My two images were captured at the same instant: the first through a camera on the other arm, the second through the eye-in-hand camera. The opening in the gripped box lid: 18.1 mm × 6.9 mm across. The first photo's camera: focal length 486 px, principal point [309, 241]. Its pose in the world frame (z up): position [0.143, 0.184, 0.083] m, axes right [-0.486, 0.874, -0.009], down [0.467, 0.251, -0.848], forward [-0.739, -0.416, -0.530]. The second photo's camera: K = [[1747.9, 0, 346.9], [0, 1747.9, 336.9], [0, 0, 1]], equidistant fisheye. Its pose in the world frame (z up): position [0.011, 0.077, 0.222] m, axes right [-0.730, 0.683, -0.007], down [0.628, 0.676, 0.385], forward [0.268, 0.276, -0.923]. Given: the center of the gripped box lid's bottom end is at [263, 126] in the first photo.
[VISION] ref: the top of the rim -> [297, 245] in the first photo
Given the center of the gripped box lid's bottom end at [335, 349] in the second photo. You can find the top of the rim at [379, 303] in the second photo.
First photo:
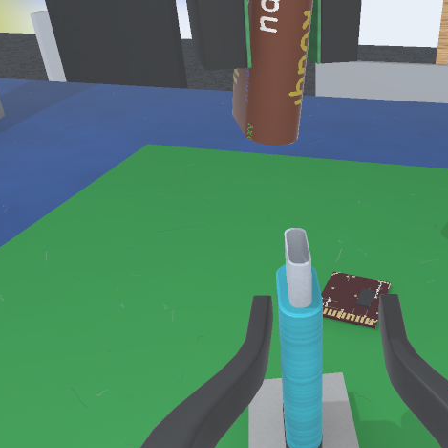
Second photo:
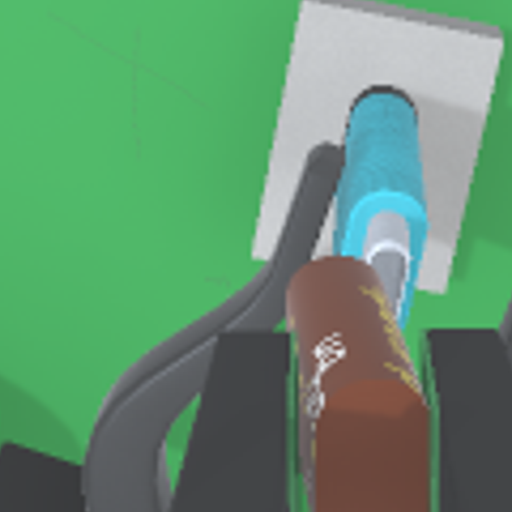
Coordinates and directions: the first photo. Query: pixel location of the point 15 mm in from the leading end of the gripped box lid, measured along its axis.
[269, 49]

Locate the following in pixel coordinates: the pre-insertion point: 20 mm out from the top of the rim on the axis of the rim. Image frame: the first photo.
[295, 163]

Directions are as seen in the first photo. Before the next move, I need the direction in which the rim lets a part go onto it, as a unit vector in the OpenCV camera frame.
[0.01, 0.85, 0.53]

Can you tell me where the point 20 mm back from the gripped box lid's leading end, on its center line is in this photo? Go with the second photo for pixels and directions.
[359, 434]

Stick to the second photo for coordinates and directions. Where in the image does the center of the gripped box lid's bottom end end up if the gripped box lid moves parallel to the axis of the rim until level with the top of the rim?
[338, 262]

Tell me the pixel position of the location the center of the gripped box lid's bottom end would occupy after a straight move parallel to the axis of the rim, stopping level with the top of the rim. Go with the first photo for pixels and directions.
[270, 237]

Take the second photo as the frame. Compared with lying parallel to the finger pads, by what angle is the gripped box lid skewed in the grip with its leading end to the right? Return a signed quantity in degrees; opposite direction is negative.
-6

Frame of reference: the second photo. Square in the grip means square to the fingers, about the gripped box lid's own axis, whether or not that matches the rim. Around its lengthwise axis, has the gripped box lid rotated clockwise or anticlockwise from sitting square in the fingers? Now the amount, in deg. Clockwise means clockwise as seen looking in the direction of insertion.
0°

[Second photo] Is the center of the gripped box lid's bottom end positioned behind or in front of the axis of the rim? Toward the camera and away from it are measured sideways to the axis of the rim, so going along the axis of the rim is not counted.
in front

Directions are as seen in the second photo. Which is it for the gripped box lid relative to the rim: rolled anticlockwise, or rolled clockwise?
anticlockwise

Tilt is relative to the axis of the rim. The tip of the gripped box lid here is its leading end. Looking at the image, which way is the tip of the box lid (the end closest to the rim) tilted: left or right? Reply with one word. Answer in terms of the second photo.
left

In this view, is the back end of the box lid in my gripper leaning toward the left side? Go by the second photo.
No
